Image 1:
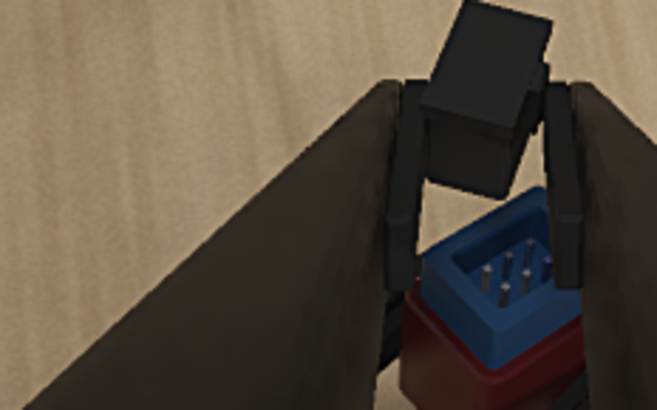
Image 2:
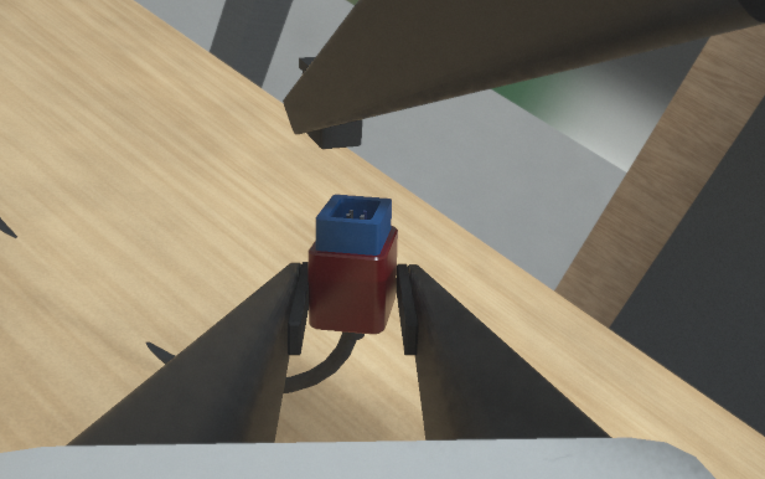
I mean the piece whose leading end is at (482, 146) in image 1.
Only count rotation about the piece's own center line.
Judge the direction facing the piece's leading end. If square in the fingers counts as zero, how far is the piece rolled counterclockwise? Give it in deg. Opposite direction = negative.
17

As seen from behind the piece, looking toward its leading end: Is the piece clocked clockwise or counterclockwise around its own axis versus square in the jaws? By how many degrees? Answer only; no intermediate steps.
17 degrees clockwise
